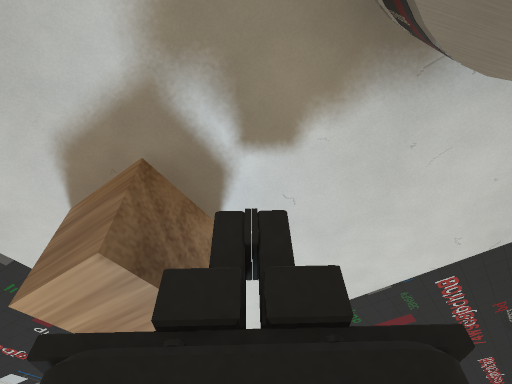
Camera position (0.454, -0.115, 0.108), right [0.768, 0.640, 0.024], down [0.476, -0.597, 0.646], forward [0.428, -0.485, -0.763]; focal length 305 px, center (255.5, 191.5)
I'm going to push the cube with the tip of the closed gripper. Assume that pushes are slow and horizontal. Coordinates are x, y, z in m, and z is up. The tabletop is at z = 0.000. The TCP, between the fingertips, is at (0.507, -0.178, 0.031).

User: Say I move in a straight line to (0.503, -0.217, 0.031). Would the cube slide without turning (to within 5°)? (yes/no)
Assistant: no
